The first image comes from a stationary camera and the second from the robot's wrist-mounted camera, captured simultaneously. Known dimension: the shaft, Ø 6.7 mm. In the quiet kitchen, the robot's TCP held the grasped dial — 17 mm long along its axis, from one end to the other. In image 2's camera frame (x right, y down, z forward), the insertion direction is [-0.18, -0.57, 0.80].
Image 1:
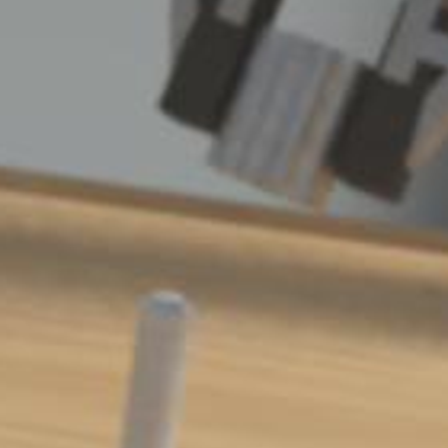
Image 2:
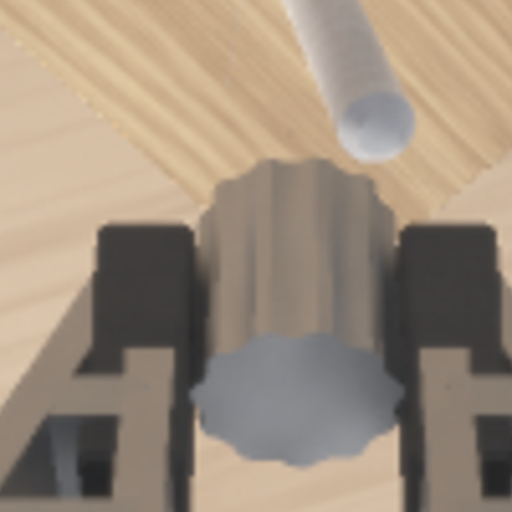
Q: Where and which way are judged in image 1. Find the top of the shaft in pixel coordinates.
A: [168, 296]

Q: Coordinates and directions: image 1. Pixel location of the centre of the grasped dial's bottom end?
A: [263, 188]

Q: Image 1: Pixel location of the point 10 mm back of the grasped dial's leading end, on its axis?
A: [295, 107]

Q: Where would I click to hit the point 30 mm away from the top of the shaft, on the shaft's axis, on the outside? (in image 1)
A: [204, 48]

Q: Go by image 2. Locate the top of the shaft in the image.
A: [380, 135]

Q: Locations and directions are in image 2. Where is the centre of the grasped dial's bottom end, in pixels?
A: [297, 228]

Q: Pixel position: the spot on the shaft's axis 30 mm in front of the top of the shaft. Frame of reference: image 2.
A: [471, 337]

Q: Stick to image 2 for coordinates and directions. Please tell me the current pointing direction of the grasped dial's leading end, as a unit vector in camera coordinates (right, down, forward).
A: [0.00, -0.76, 0.65]

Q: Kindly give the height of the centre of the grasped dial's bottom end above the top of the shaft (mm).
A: 15.3

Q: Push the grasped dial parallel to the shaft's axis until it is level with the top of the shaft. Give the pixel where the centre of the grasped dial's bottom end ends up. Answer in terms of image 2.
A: [264, 132]

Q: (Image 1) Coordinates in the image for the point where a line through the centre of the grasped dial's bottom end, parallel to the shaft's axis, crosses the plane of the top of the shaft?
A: [243, 314]

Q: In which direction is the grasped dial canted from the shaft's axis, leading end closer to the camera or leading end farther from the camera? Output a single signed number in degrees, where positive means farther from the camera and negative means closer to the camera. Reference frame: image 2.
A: -10

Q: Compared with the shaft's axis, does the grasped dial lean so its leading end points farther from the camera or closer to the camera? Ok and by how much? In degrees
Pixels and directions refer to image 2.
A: 10° closer

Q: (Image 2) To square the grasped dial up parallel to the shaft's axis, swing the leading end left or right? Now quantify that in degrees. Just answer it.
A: 14° left

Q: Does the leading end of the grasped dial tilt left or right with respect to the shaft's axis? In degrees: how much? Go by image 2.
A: 14° right

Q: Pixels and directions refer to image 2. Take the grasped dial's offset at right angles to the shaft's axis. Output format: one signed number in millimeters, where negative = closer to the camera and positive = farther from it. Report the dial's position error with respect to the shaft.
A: -4.5

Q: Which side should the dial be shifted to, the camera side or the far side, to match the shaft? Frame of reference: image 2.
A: The far side, 4.5 mm.

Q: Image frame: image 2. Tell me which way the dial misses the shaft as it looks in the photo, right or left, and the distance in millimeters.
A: Left, 8.9 millimeters

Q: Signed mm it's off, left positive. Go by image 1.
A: -9.2 mm

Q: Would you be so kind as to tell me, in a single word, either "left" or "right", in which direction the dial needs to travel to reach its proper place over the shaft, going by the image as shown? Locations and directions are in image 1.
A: left

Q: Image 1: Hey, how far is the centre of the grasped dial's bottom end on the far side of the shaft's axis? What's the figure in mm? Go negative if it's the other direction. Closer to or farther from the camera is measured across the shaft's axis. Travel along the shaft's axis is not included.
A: -3.7

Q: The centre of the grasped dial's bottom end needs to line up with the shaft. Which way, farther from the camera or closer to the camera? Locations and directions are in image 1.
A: Farther
